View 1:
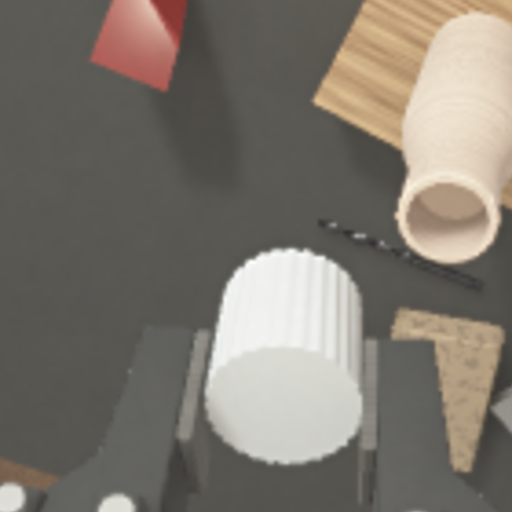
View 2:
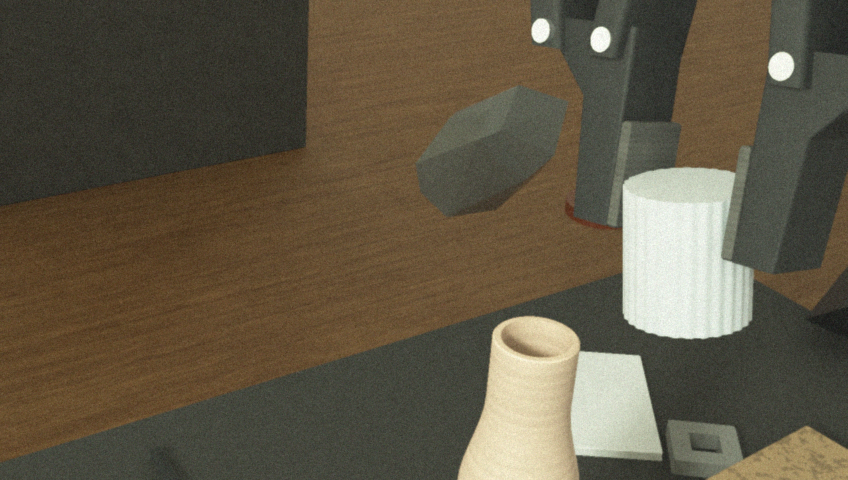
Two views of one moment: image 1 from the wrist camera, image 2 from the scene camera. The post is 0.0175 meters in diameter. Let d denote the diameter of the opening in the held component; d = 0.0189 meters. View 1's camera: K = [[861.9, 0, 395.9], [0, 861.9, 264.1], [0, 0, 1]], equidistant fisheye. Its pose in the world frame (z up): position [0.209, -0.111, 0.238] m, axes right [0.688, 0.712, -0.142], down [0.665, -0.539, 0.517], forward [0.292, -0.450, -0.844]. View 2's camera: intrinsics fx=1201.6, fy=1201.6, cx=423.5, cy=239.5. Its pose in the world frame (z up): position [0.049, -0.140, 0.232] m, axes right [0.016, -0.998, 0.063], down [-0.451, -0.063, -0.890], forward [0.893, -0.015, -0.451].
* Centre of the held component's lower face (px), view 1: [292, 308]
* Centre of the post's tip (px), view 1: [447, 220]
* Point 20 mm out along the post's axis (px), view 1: [435, 282]
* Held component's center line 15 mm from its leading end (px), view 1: [287, 364]
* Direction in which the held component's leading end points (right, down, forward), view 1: [-0.04, -0.54, 0.84]
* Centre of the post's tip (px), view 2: [536, 338]
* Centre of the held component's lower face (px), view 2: [686, 313]
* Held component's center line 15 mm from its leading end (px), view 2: [688, 238]
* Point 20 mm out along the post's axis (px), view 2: [547, 248]
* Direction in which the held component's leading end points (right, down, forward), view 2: [0.05, 0.95, 0.31]
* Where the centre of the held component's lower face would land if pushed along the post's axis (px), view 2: [676, 369]
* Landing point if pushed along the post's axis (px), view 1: [308, 269]
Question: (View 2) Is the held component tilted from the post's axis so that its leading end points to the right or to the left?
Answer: Right
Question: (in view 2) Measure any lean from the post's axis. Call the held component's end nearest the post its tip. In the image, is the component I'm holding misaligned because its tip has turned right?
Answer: Yes
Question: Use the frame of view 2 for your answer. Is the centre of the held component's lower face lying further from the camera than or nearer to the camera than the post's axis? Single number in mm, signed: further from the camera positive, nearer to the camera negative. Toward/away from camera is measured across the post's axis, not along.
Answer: -3.2
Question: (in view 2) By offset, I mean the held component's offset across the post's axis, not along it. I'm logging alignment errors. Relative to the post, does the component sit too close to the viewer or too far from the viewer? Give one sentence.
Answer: It sits too close to the viewer.
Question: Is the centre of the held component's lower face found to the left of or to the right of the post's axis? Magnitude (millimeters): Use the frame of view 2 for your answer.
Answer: Right, 27.6 mm
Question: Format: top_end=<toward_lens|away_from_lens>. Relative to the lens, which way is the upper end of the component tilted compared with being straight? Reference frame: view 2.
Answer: top_end=away_from_lens
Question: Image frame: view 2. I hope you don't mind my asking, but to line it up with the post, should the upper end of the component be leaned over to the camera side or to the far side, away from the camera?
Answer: Camera side
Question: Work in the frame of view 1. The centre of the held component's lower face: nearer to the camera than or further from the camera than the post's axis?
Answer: Further
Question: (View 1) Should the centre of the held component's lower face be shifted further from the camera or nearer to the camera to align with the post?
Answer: Nearer
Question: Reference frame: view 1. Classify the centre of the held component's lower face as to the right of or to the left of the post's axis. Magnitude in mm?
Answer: Left, 20.6 mm
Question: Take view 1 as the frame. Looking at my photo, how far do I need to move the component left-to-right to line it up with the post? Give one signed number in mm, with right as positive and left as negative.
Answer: +20.6 mm
